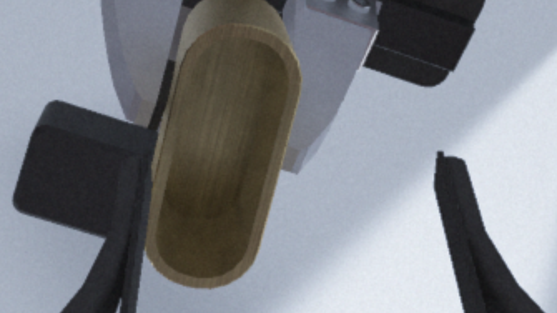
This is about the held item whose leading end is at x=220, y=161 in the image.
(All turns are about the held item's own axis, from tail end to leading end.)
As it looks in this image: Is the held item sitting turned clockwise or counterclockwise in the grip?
counterclockwise
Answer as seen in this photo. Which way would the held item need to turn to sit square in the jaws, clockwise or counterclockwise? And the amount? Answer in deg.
6 deg clockwise
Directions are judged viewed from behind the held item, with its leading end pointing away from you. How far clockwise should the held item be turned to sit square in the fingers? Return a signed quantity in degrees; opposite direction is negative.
-6
